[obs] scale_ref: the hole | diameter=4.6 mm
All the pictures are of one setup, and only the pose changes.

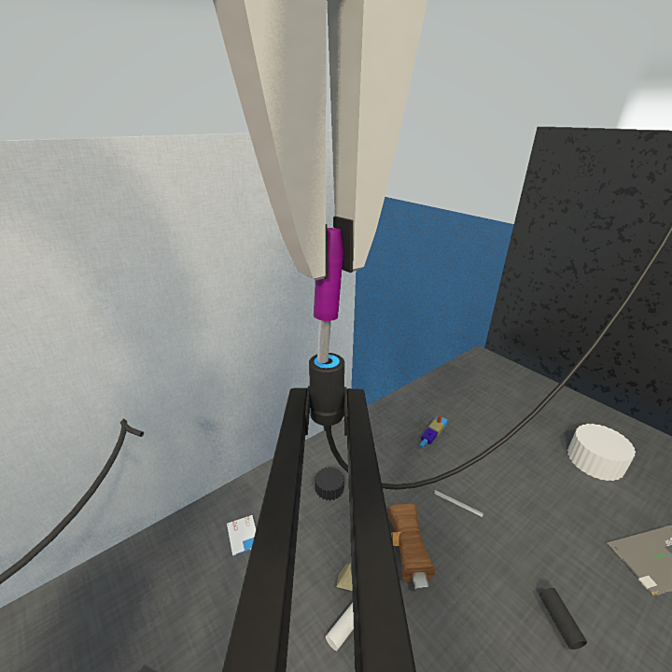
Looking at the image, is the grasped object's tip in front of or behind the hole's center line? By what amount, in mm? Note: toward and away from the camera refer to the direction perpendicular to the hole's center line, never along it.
3 mm in front
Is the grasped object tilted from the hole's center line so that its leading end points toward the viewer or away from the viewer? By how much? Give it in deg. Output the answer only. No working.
2 degrees toward

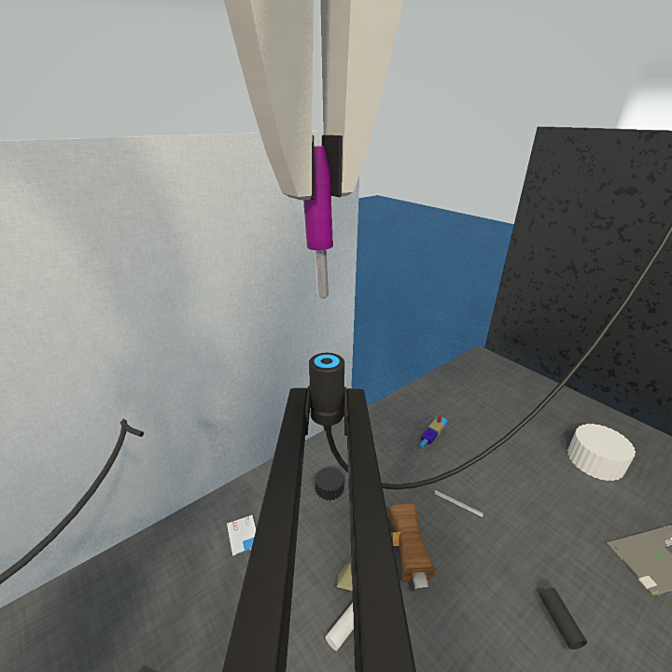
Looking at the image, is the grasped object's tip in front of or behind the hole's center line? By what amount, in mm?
3 mm behind
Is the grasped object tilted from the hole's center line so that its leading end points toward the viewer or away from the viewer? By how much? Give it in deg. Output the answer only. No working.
2 degrees away

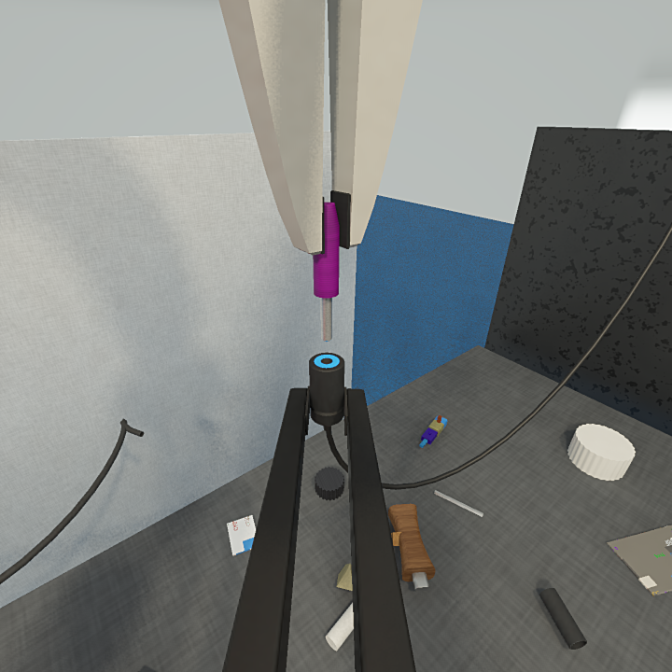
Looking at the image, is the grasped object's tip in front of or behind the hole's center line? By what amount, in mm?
0 mm
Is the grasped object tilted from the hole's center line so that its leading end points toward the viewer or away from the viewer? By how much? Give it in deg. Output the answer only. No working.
0 degrees
